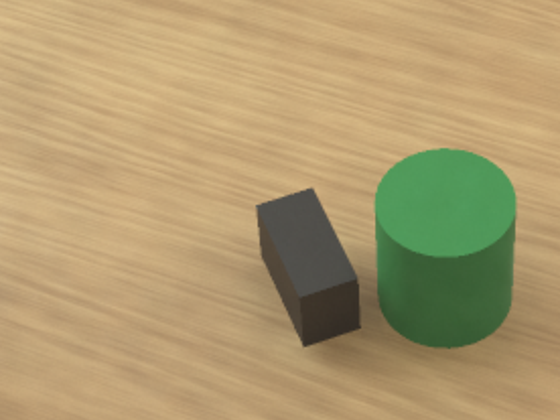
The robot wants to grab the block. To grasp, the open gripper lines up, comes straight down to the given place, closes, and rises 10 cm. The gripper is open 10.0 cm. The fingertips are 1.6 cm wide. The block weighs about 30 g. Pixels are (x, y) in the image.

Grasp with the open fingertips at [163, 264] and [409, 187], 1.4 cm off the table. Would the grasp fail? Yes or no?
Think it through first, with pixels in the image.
Way in: clear.
The fingers overlap it by 1.7 cm from their tips.
Width at the pads: 2.2 cm
Once gripped, the pads press on it head-on.
Weight: about 30 g
Center of mass: [308, 266], 2.1 cm horizontally from the middle of where it's gripped
The pads can hold that.
Answer: No
